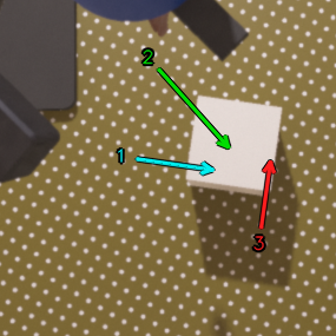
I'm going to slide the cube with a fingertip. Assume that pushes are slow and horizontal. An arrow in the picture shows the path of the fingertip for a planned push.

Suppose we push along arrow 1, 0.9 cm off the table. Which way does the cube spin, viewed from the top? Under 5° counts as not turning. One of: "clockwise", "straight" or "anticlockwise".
anticlockwise
